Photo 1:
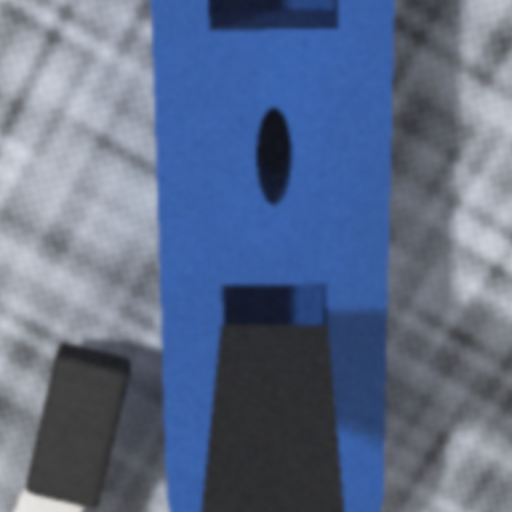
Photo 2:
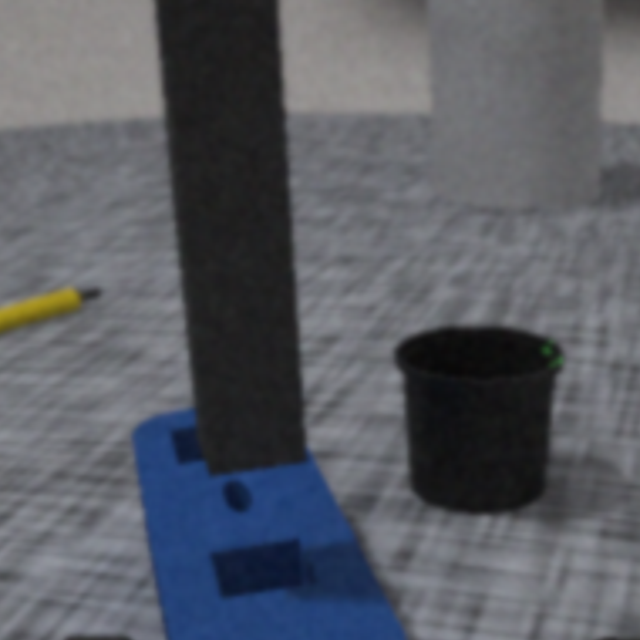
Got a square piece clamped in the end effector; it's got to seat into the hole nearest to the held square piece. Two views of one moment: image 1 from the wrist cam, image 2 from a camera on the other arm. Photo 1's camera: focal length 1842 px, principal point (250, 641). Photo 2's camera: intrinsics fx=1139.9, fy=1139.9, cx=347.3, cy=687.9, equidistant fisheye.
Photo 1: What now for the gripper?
It's lined up and straight, so guide it straight in.
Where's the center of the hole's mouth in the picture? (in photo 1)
(274, 336)
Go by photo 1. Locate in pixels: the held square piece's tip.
(274, 376)
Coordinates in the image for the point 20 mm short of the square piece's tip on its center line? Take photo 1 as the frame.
(274, 426)
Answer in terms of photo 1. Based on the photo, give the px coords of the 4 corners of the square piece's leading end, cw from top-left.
(220, 325), (328, 324), (327, 426), (222, 427)
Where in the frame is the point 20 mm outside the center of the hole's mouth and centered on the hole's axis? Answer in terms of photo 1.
(274, 379)
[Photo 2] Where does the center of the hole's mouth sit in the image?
(262, 566)
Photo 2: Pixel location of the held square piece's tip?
(251, 450)
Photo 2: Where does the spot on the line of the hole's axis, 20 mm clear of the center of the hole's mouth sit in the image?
(250, 444)
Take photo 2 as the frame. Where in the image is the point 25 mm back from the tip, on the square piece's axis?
(236, 281)
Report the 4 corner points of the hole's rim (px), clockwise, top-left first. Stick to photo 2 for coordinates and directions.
(209, 551), (298, 537), (318, 581), (222, 597)
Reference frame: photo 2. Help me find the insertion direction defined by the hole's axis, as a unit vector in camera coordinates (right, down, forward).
[0.04, 0.80, 0.60]
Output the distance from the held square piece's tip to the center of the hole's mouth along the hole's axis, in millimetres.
19 mm
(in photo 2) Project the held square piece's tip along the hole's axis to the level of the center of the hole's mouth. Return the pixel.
(261, 565)
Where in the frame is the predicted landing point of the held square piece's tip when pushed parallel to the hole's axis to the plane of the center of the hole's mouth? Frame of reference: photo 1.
(274, 335)
